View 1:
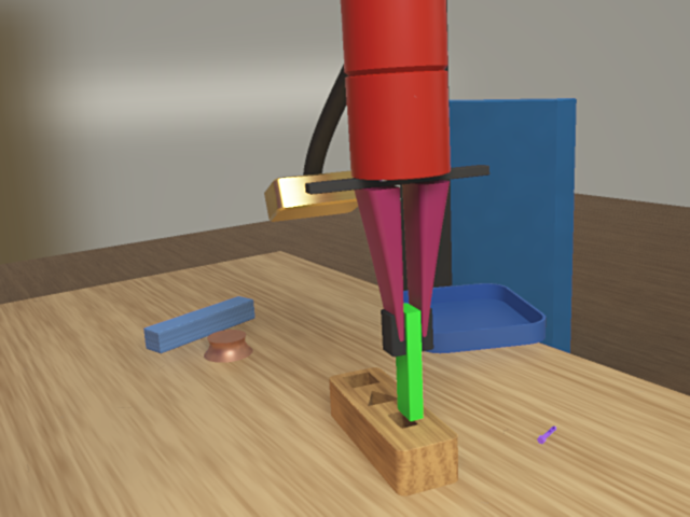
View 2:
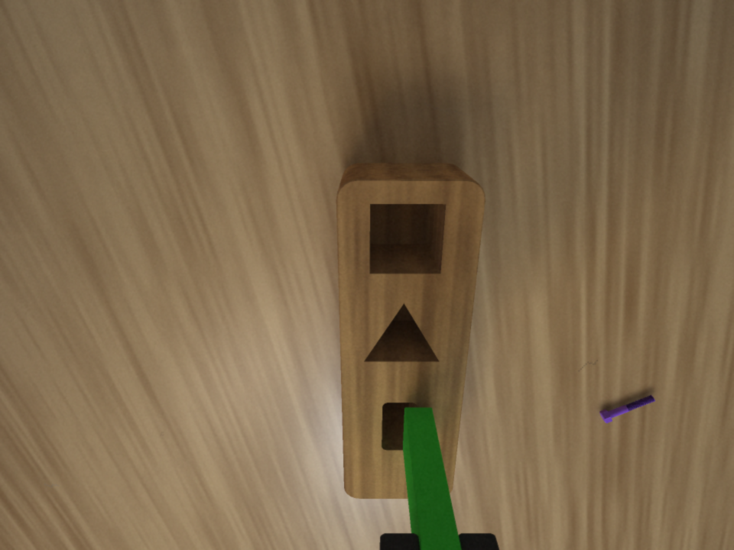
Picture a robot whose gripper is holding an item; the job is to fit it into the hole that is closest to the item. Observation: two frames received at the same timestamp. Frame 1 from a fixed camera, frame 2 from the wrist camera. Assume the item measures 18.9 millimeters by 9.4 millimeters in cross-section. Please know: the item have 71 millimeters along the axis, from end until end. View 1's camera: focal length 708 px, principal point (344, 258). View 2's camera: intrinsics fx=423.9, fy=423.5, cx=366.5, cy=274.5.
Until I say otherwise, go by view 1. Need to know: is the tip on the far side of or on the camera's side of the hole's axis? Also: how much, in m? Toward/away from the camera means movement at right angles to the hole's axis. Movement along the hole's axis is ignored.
far side, 0.0037 m

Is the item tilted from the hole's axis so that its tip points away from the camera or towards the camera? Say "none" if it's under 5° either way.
none

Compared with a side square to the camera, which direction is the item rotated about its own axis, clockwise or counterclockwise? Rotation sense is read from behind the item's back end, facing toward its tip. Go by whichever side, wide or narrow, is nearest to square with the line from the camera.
counterclockwise

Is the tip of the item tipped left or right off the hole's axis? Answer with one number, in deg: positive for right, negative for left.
0

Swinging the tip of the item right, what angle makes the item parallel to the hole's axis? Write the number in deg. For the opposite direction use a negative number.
0
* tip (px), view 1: (410, 413)
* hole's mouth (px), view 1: (402, 419)
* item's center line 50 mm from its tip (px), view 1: (407, 339)
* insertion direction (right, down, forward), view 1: [0.05, 0.97, 0.24]
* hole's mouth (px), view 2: (399, 427)
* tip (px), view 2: (417, 429)
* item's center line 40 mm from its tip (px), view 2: (433, 540)
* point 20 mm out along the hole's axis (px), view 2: (403, 473)
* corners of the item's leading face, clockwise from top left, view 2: (404, 407), (432, 407), (429, 449), (402, 449)
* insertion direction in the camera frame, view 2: [0.00, -0.39, 0.92]
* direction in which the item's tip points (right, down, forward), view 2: [0.00, -0.39, 0.92]
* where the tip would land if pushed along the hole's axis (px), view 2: (416, 424)
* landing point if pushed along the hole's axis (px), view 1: (410, 416)

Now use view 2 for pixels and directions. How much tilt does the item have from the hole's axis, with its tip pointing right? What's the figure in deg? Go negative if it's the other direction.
0
